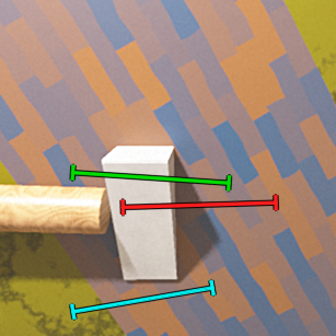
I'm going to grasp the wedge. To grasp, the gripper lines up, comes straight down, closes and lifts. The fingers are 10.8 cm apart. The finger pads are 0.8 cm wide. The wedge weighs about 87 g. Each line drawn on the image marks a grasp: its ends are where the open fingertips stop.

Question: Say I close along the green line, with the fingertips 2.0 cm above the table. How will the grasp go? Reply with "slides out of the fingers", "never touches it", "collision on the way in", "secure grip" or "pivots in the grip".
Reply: secure grip
